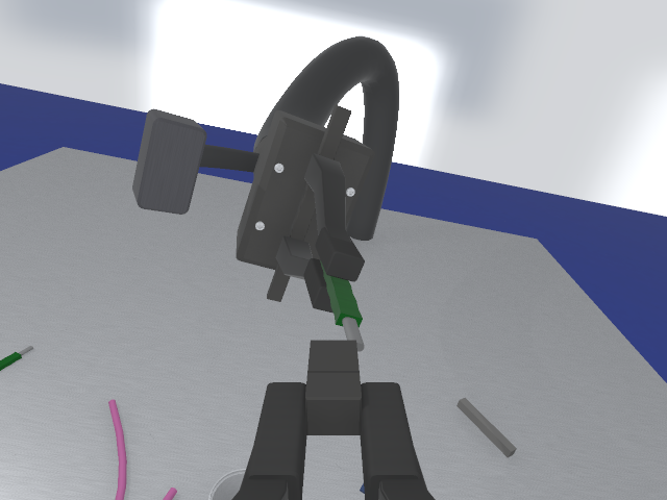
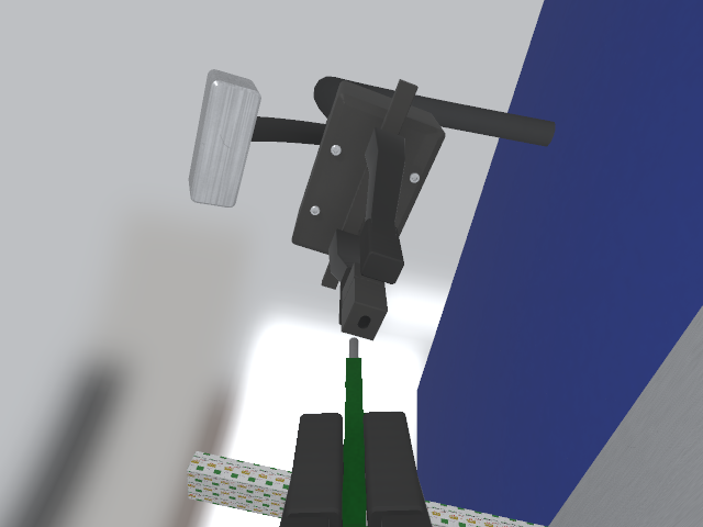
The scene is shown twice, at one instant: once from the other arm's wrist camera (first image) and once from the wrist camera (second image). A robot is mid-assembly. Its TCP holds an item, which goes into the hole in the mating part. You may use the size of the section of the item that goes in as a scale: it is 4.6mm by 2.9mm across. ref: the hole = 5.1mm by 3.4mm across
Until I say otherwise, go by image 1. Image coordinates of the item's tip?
[356, 347]
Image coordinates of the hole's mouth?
[333, 356]
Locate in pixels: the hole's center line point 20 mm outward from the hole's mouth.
[333, 320]
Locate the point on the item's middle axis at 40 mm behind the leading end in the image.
[337, 282]
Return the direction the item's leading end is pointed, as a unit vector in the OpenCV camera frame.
[0.13, 0.38, -0.91]
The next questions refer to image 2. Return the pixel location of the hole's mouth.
[364, 322]
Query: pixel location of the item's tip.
[353, 343]
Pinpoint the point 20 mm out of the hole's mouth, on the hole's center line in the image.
[366, 368]
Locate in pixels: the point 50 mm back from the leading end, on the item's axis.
[354, 477]
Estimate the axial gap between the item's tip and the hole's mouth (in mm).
2.9 mm
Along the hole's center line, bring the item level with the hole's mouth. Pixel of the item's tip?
[353, 337]
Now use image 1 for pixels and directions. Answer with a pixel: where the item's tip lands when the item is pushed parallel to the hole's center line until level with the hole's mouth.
[357, 352]
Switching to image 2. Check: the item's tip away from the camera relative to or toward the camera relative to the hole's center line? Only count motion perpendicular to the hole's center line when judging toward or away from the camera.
away
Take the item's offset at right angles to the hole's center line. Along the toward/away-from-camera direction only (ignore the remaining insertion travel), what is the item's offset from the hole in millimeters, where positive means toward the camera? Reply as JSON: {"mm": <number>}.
{"mm": -5.8}
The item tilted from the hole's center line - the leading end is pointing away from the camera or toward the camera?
away
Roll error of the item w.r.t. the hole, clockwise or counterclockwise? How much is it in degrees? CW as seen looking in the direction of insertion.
counterclockwise, 20.9°
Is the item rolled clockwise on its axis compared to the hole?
no
